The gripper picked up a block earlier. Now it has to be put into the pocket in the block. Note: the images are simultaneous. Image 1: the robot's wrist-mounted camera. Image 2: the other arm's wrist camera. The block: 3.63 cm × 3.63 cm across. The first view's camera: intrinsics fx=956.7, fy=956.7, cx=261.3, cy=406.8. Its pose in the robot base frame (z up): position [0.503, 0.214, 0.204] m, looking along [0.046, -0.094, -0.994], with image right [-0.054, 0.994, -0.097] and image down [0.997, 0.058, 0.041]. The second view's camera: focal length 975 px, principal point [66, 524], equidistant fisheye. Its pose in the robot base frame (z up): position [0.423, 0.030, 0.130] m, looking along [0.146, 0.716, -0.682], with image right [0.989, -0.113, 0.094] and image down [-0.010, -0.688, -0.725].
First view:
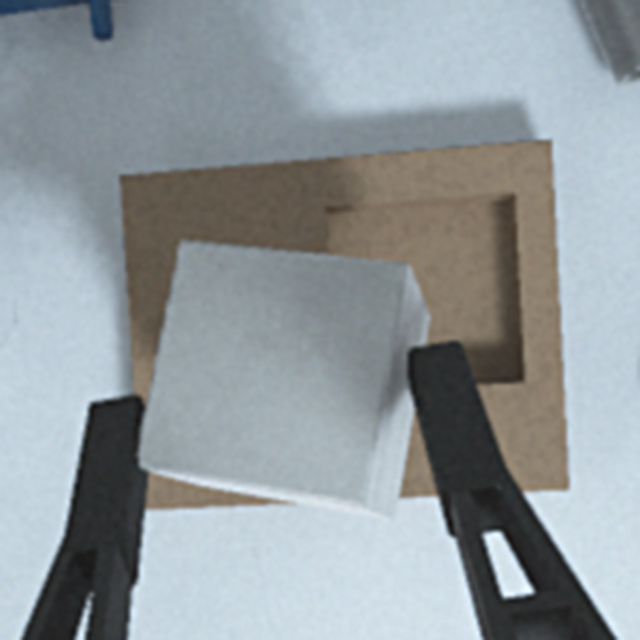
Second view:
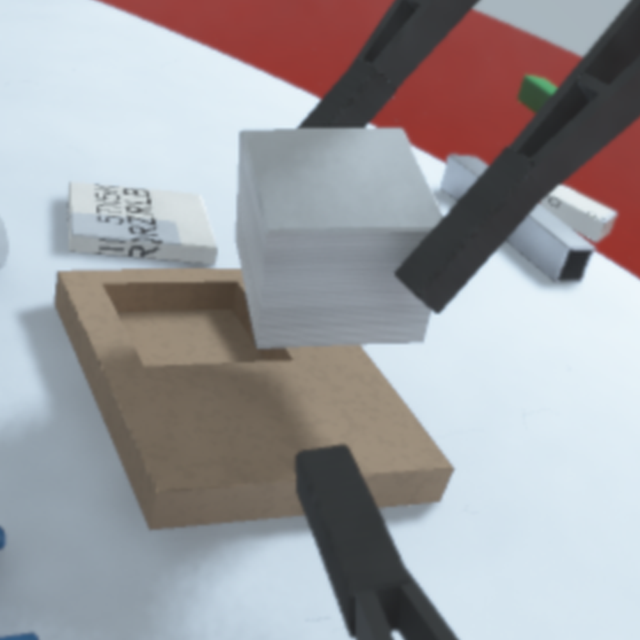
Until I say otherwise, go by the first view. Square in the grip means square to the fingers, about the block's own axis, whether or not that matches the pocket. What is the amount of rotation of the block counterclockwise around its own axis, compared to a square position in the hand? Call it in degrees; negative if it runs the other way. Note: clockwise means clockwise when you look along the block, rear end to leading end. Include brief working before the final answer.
Across its leading end, its midline runs from [295, 498] to [330, 309]
Square in the fingers, that would run from [328, 498] to [298, 311]
So it's rolled about 20° clockwise
=> -20
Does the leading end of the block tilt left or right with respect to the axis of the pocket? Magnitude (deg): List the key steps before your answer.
Leading end at [313, 403]
30 mm back along its center line: [269, 368]
If it were straight, that would be at [304, 410]
The difference has a component of 35.2 px left
At about 6.68 px/mm, that's 35.2 / 6.68 = 5.3 mm
Its rear end leans asin(5.3 / 30) = 10° that way, so its leading end points right
=> 10° right
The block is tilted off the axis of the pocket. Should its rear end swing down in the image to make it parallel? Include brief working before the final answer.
Leading end at [313, 403]
30 mm back along its center line: [269, 368]
If it were straight, that would be at [304, 410]
The difference has a component of 41.5 px up in the image
At about 6.69 px/mm, that's 41.5 / 6.69 = 6.2 mm
Its rear end leans asin(6.2 / 30) = 12° that way, so its leading end points down in the image
=> yes
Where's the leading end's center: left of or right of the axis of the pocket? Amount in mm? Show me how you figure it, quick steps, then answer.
Leading end at [313, 403], pocket at [424, 294]
Gap along the axis ≈ 21.5 mm
Pushed straight in, it lands at [317, 399]
Its miss has a component of 106.0 px left
Scale that way ≈ 5.01 px/mm
Offset = 106.0 / 5.01 = 21.2 mm
=> 21.2 mm left
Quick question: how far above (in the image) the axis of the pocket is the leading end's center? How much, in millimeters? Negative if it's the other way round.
-20.9
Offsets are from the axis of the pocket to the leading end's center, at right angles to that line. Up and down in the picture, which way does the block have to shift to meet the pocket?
Up
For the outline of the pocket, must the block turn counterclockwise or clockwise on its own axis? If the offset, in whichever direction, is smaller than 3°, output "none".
counterclockwise
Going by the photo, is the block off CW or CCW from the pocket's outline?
It's off 13° CW.
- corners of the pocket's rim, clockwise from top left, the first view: [324, 207], [515, 192], [525, 382], [335, 394]
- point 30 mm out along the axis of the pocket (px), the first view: [437, 280]
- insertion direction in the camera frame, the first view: [0.10, -0.04, 0.99]
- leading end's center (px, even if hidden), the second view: [325, 290]
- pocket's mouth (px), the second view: [195, 319]
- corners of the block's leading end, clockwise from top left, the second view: [238, 243], [382, 240], [419, 343], [259, 348]
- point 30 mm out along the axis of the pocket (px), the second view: [216, 209]
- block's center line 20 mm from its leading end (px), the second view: [335, 219]
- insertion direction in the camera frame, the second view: [-0.09, 0.73, 0.68]
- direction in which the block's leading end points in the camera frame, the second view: [0.08, 0.57, 0.82]
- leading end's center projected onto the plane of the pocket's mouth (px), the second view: [303, 369]
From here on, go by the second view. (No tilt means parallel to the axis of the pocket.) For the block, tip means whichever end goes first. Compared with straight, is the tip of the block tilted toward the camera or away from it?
The tip is tilted 14° away from the camera.
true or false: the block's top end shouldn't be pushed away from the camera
false
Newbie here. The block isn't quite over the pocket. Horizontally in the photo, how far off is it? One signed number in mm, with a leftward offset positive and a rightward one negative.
-28.0 mm
